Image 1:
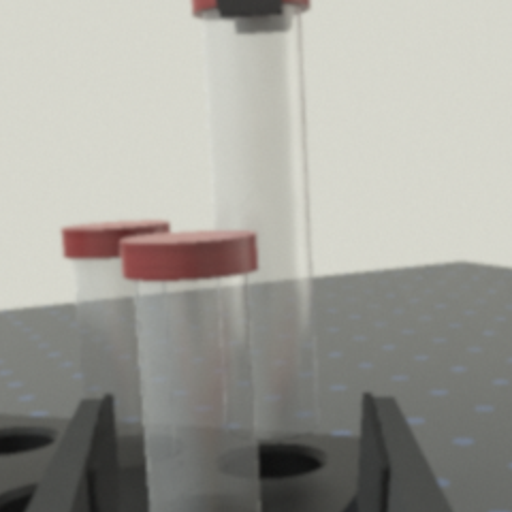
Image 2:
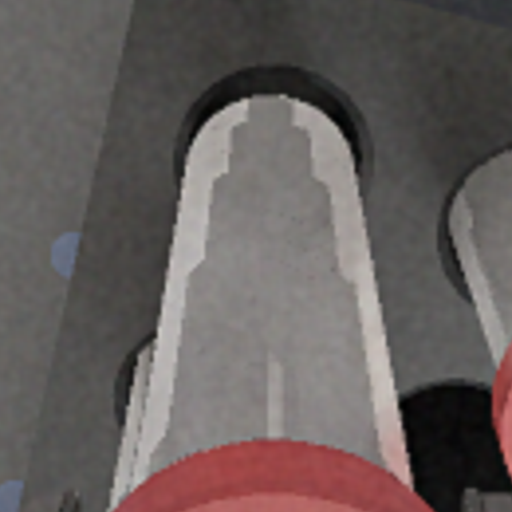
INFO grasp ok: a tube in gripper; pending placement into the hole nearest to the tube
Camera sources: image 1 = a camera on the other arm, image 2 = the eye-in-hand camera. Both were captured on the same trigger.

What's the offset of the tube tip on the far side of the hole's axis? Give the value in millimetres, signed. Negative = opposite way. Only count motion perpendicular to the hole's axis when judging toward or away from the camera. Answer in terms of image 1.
0.6
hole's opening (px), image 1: (271, 460)
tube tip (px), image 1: (272, 428)
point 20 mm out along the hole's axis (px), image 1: (267, 391)
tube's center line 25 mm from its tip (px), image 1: (268, 341)
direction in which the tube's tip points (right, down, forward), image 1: [0.05, 0.99, 0.15]
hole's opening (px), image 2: (274, 164)
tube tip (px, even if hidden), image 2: (269, 177)
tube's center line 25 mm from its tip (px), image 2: (270, 233)
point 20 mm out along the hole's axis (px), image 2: (274, 205)
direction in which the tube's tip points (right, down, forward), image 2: [-0.01, -0.42, 0.91]
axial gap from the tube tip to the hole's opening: 9.0 mm
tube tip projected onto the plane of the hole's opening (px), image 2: (269, 159)
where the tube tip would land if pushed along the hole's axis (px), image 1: (274, 459)
